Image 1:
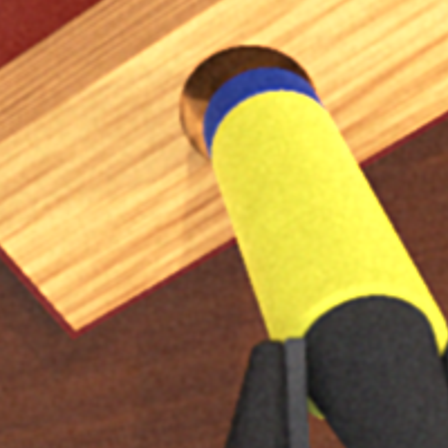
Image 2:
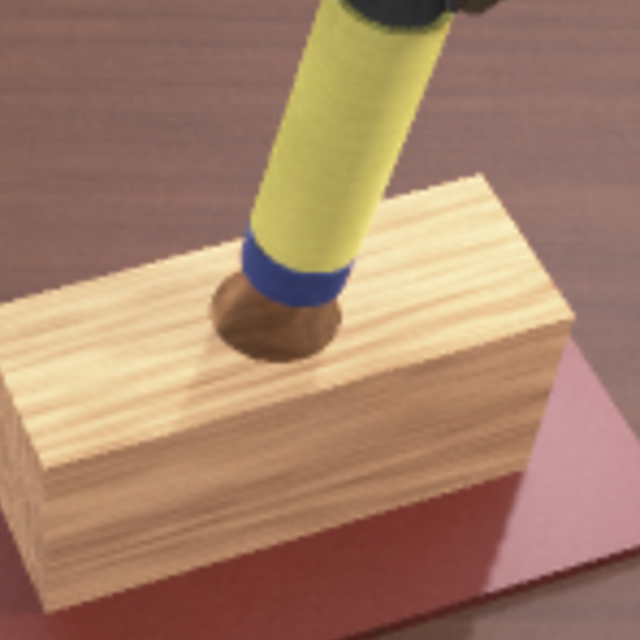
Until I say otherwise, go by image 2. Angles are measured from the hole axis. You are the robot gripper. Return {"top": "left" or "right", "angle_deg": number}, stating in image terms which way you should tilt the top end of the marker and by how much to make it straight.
{"top": "left", "angle_deg": 8}

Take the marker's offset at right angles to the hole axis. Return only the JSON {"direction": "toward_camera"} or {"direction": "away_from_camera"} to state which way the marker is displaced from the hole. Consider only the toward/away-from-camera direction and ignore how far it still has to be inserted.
{"direction": "away_from_camera"}

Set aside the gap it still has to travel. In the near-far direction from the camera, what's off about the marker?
It's too far from the camera.

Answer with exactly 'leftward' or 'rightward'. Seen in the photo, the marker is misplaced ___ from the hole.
rightward
